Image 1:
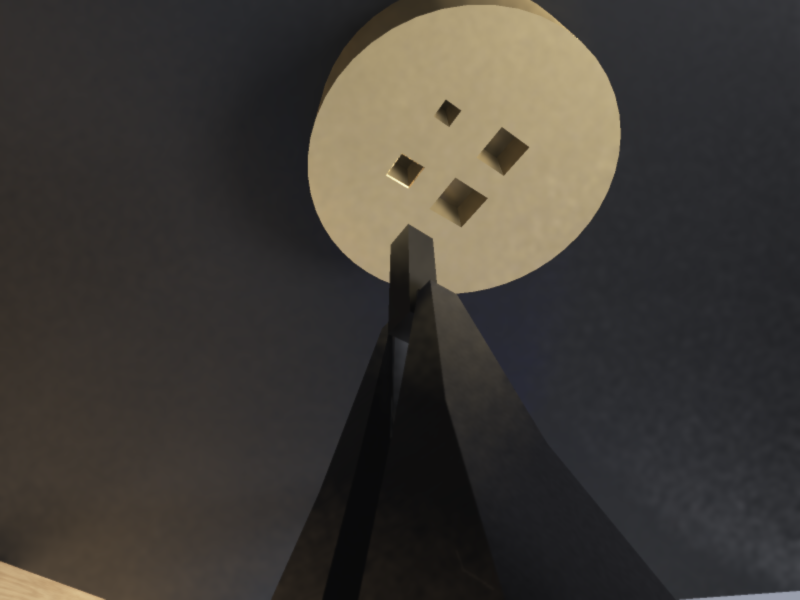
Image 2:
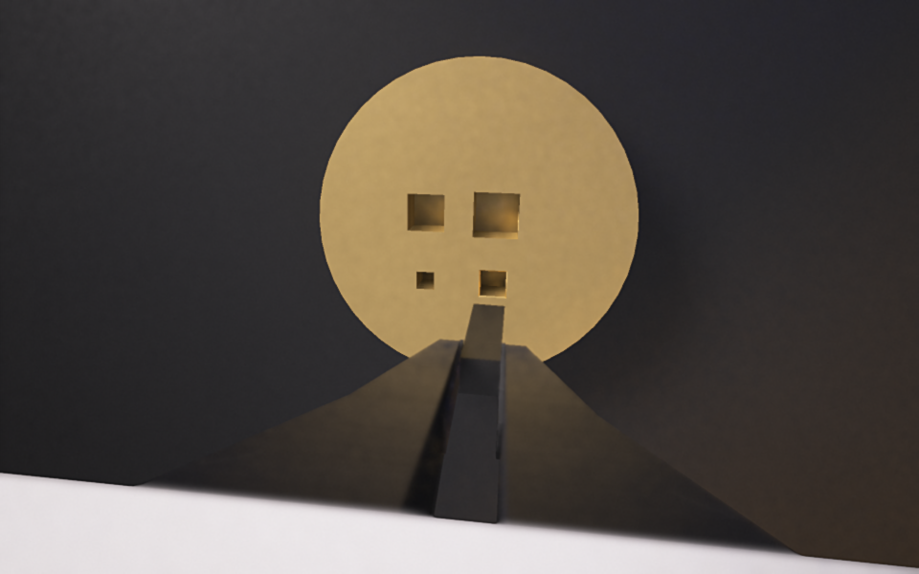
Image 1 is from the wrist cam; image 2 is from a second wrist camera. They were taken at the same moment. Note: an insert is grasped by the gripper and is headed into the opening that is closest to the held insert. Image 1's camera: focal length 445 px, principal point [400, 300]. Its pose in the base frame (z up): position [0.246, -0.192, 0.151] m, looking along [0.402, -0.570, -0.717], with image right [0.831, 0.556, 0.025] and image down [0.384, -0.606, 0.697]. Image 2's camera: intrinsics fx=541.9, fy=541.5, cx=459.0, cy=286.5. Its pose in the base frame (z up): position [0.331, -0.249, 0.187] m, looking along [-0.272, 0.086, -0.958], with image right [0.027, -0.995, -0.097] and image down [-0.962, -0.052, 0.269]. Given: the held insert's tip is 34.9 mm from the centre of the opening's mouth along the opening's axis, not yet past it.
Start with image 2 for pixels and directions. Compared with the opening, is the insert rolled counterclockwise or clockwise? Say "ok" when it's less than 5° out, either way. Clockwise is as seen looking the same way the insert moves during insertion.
ok

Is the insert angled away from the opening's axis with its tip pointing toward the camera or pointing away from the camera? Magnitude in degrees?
Toward, 2°
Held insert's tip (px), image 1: [411, 241]
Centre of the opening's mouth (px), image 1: [405, 171]
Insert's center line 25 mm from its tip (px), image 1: [413, 311]
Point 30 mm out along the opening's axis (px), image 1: [409, 228]
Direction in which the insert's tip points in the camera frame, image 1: [0.00, -0.68, 0.74]
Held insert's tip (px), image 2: [488, 319]
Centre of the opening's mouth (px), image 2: [492, 284]
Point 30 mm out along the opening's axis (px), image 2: [488, 315]
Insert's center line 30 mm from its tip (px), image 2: [479, 376]
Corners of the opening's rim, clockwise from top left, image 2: [480, 270], [506, 272], [505, 297], [479, 295]
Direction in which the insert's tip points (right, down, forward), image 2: [0.11, -0.30, 0.95]
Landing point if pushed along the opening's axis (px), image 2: [493, 282]
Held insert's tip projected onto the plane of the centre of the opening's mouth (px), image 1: [406, 172]
